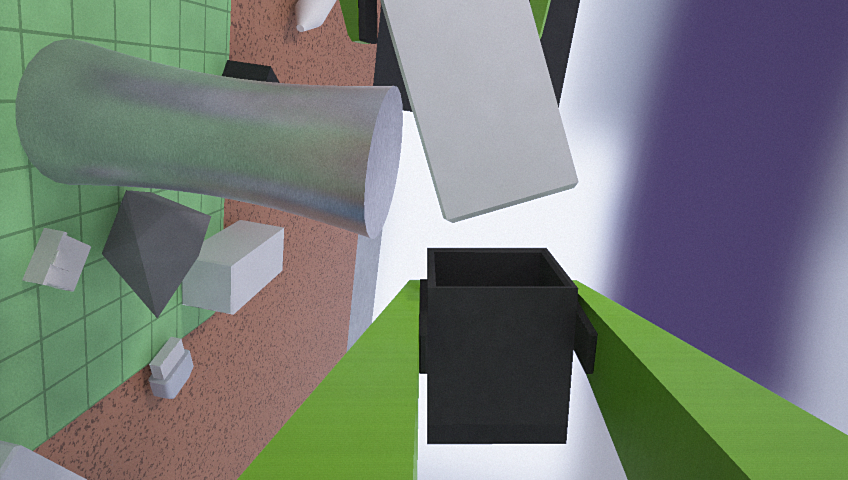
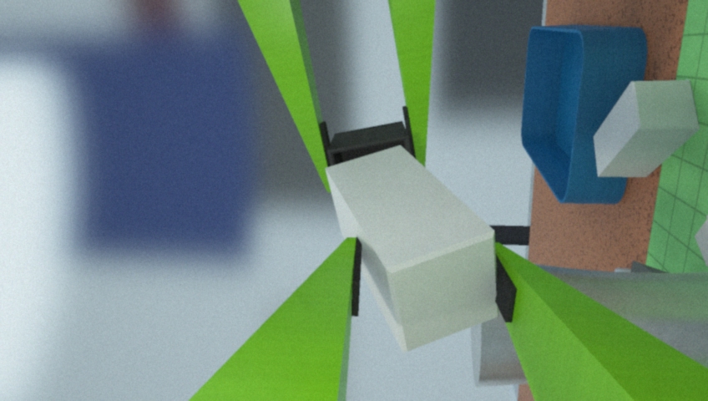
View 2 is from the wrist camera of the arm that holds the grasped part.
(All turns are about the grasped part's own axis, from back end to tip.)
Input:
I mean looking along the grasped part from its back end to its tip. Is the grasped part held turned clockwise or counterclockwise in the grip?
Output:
Counterclockwise

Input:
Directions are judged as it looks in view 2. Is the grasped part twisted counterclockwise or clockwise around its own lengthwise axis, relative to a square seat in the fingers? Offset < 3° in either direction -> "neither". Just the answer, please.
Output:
Counterclockwise

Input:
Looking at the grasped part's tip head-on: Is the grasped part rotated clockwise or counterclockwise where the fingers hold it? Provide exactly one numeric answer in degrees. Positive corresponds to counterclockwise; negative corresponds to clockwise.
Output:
-13
